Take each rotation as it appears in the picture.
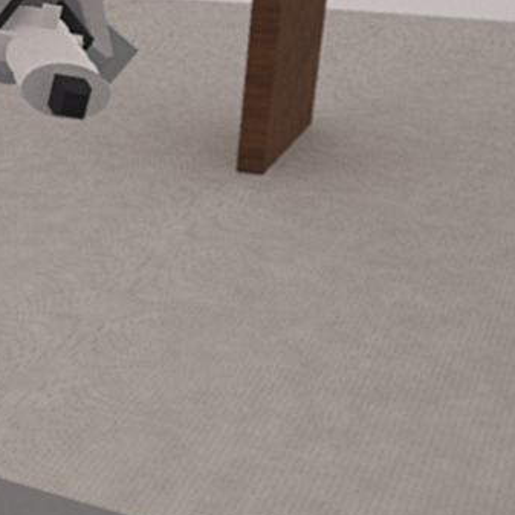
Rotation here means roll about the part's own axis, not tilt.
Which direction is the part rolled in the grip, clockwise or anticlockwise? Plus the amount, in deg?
28° anticlockwise
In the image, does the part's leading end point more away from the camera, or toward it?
toward
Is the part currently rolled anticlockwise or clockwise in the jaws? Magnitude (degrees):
28° anticlockwise
